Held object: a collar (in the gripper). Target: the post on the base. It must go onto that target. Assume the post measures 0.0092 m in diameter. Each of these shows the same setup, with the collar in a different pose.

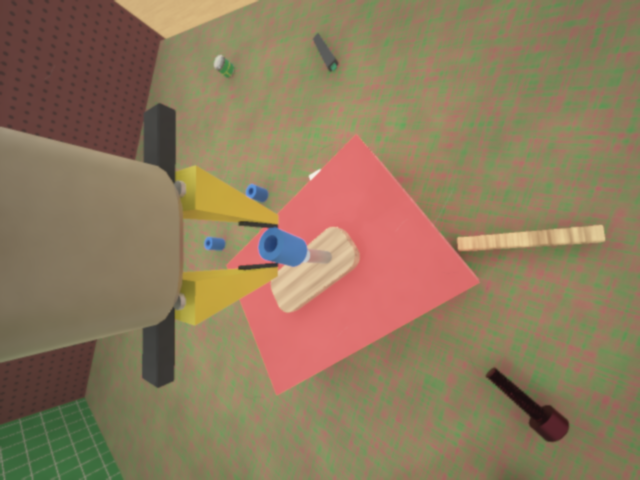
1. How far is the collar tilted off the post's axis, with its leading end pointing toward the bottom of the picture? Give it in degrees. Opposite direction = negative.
8

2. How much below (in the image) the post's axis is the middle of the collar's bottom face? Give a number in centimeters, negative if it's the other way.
-0.15

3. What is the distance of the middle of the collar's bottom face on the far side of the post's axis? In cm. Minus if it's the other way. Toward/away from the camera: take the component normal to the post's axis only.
-0.15
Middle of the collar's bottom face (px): (295, 252)
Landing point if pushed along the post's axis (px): (306, 253)
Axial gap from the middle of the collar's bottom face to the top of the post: 1.13 cm

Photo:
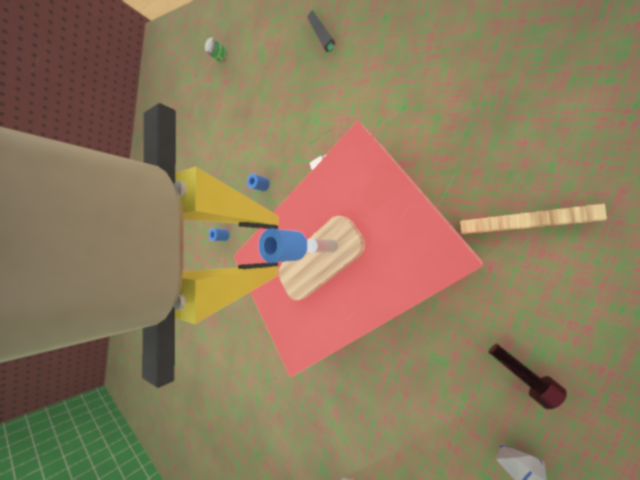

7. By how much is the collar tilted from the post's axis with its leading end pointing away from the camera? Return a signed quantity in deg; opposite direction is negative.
0

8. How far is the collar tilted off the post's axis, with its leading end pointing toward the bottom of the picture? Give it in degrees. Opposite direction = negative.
0

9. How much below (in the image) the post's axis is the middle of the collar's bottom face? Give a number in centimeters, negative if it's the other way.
0.00

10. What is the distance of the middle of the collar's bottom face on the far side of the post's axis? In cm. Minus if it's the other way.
0.00
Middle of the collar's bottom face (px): (295, 245)
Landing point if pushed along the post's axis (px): (311, 245)
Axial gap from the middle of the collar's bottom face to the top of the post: 1.68 cm

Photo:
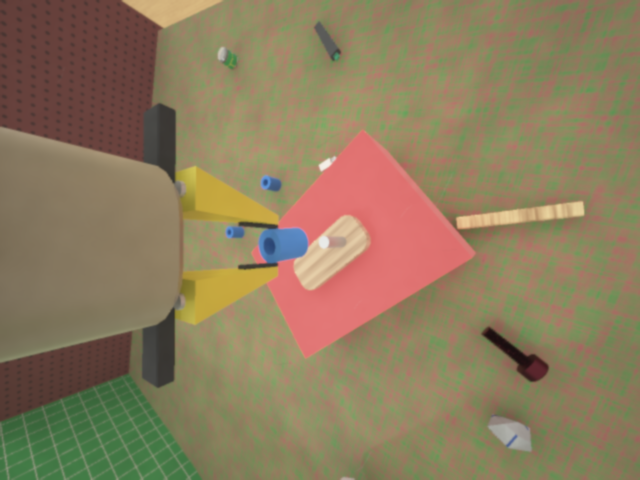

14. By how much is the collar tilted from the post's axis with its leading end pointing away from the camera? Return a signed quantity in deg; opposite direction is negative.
-4

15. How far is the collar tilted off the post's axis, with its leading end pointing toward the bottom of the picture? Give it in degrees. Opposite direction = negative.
-4

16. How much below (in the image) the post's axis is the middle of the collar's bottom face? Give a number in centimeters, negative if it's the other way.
-0.02

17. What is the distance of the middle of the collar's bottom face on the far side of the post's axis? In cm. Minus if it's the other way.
-0.91
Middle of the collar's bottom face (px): (297, 242)
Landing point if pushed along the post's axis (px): (334, 241)
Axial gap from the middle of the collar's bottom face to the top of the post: 4.25 cm

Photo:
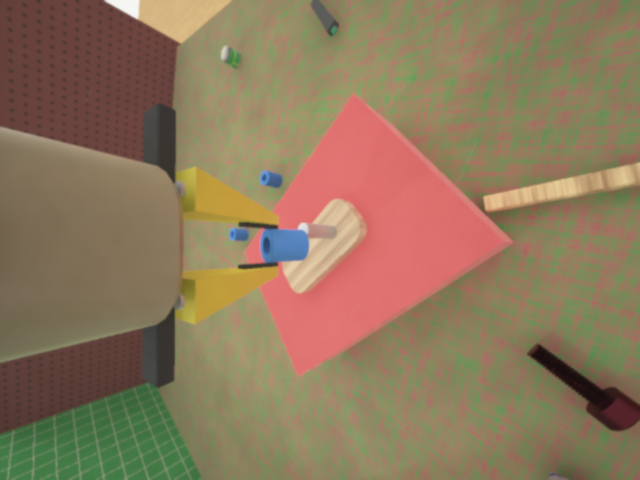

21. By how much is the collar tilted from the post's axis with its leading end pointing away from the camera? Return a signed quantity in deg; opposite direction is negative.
-13

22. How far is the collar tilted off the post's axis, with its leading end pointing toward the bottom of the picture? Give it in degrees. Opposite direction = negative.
-1

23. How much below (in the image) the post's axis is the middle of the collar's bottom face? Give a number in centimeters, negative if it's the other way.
0.87

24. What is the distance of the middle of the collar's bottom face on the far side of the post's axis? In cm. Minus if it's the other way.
-0.38
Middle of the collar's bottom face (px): (301, 245)
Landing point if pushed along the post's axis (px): (307, 245)
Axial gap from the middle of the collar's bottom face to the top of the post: 0.49 cm

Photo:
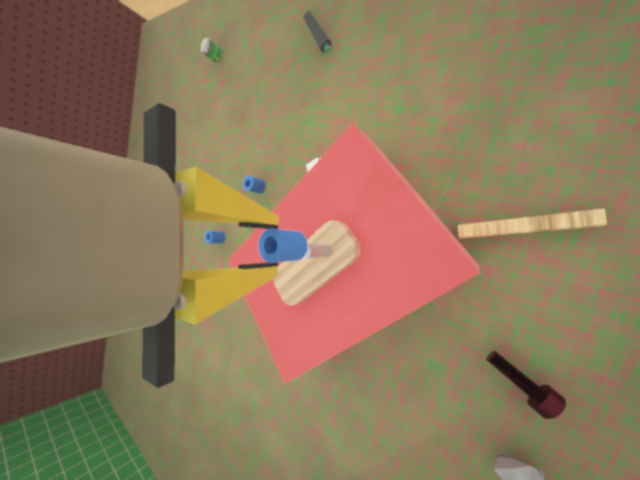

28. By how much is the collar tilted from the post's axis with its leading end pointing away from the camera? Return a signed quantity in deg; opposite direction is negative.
0

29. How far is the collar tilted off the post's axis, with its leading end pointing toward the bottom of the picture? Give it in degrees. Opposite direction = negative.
0

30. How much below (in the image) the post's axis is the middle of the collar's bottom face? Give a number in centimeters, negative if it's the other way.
-0.36

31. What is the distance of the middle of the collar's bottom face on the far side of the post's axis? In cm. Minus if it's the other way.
-0.16
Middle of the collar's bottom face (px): (295, 245)
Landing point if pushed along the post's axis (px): (306, 245)
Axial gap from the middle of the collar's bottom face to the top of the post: 1.13 cm

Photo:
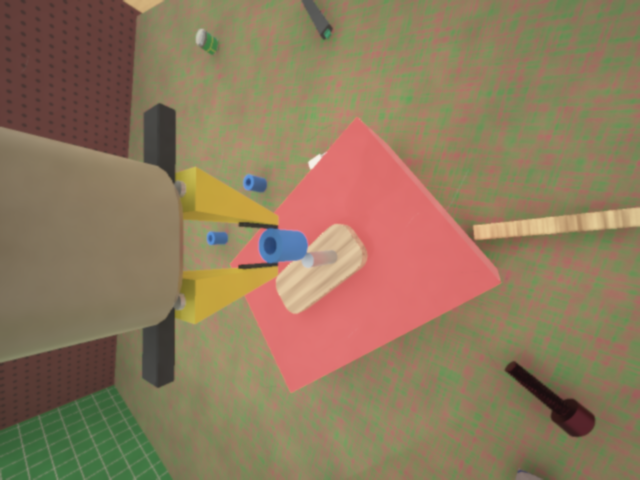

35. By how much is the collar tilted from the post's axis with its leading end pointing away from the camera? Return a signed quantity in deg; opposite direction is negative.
0

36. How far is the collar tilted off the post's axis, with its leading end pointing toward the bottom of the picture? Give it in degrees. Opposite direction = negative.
2

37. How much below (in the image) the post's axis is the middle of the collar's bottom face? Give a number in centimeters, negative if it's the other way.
-0.93

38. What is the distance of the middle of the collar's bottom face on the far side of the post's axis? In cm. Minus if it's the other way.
0.52
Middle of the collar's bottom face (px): (296, 245)
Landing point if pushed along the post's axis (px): (299, 245)
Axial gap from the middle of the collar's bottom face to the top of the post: 0.28 cm

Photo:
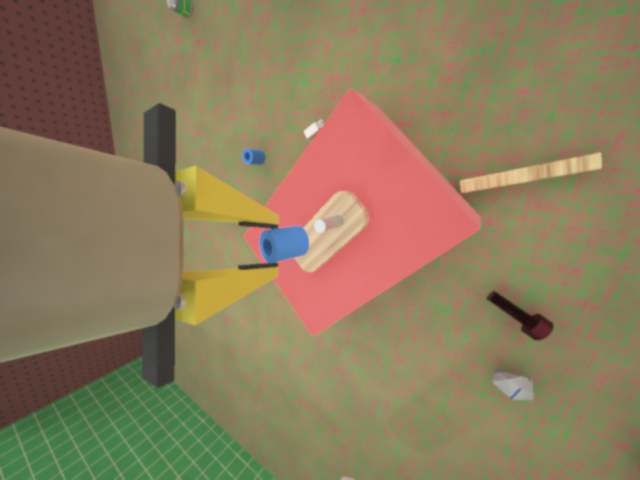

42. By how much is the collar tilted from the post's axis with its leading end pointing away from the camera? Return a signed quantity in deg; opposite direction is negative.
-16

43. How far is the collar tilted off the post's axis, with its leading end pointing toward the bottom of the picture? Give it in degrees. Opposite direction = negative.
5

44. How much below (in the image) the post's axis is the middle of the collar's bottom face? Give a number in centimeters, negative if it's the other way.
0.51

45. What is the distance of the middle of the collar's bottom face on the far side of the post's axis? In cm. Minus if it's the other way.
-0.47
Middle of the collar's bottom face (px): (299, 240)
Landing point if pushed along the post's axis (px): (327, 231)
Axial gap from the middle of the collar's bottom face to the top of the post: 3.14 cm

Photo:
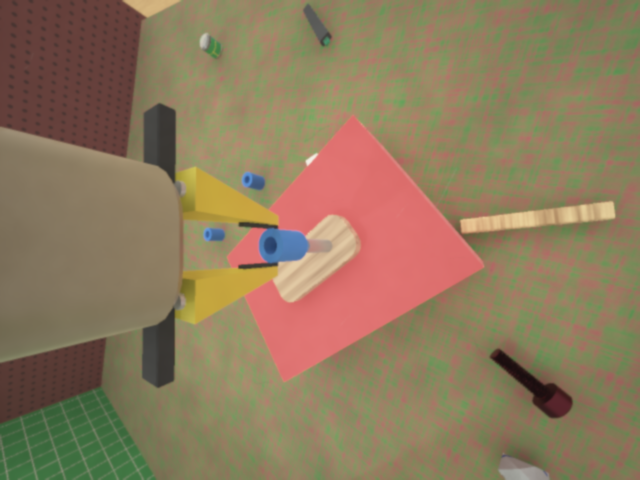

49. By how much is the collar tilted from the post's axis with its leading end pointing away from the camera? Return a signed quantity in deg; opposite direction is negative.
0

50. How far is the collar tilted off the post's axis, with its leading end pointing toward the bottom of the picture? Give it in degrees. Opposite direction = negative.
0

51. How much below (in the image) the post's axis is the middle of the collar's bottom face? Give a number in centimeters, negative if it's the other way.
-0.01

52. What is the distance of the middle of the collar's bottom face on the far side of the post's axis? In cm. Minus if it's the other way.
0.01
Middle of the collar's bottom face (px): (295, 245)
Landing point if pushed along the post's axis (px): (303, 245)
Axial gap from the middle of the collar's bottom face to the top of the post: 0.78 cm
